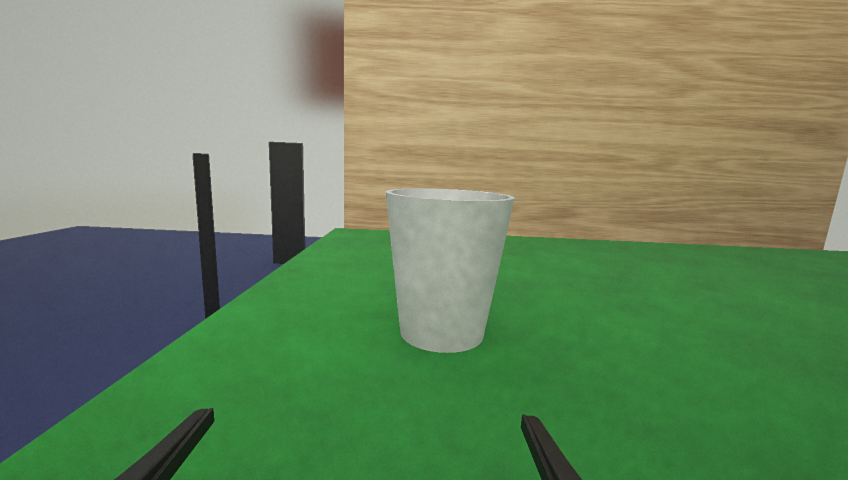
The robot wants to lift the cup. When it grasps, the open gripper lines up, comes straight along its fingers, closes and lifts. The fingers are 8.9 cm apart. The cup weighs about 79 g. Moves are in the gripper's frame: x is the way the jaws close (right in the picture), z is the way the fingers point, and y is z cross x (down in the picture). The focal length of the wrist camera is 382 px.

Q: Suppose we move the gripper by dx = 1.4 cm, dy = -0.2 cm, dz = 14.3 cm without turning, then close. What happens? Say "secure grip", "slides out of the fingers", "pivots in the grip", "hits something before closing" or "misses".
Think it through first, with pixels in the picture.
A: Open fingertips: (348, 269) and (483, 274)
Their height above the table: 4.9 cm
Way in: a finger hits the cup at (487, 276).
Answer: hits something before closing

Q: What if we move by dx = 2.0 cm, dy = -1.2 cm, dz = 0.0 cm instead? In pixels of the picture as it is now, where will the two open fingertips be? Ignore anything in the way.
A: (282, 378) and (591, 385)

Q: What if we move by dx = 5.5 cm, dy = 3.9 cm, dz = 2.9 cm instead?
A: (403, 456) and (628, 460)

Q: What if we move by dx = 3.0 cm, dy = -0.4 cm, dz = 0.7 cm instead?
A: (324, 389) and (610, 395)

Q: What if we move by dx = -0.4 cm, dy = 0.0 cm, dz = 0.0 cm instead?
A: (199, 414) and (506, 420)
